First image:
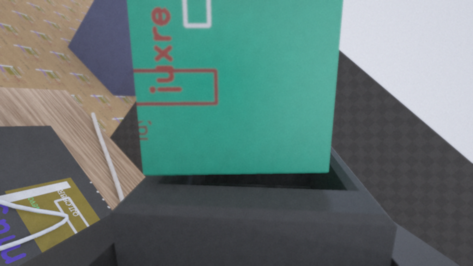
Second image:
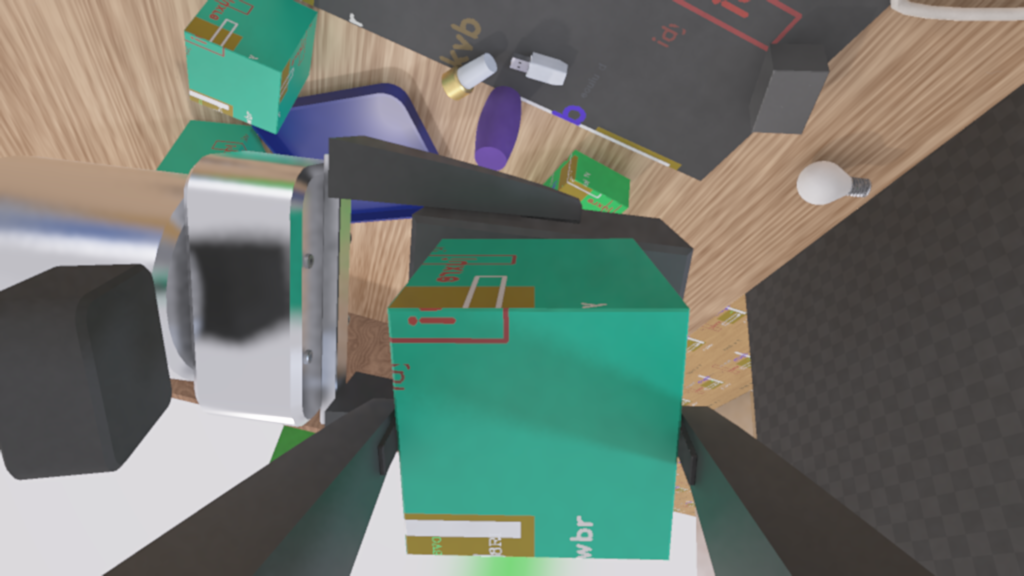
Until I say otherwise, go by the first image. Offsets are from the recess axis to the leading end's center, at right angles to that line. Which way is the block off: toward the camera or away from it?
Toward the camera, 2.0 mm.

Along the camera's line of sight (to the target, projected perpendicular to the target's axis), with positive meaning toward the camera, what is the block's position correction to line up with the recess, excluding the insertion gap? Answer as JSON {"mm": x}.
{"mm": -2.0}

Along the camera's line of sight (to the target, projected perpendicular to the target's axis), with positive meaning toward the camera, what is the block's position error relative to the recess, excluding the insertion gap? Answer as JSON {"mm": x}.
{"mm": 2.0}

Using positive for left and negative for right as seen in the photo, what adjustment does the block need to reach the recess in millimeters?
-9.1 mm

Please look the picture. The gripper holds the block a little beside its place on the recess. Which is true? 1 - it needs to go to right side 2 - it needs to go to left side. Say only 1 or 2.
1

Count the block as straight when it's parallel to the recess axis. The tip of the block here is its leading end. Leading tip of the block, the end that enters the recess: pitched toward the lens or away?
Toward the lens
